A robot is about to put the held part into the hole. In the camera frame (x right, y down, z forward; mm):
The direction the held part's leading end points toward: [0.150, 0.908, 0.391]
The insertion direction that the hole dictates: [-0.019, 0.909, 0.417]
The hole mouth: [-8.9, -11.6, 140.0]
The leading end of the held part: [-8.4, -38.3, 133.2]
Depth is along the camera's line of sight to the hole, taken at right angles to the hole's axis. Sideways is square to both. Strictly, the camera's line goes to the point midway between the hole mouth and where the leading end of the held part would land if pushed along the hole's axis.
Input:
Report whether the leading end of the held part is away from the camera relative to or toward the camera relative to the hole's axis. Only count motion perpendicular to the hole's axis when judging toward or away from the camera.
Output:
away
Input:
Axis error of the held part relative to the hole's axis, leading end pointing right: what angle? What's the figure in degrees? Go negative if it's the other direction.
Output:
10
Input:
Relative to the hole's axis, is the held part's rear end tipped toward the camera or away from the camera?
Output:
away
